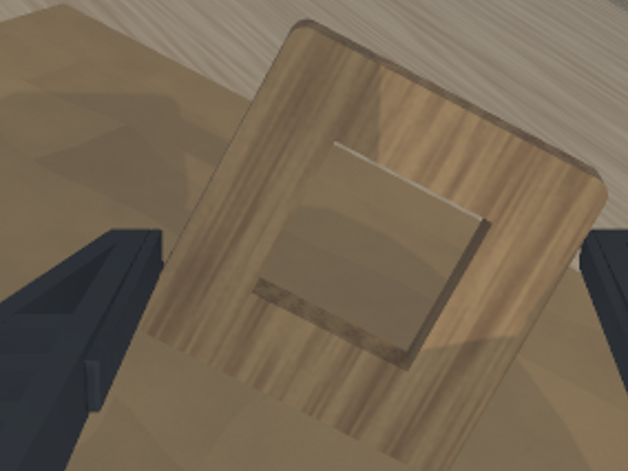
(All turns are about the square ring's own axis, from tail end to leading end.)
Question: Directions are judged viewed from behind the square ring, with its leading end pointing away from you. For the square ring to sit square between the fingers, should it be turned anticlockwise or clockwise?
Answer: anticlockwise
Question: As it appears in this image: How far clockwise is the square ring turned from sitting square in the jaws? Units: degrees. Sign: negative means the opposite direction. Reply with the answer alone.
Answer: 28
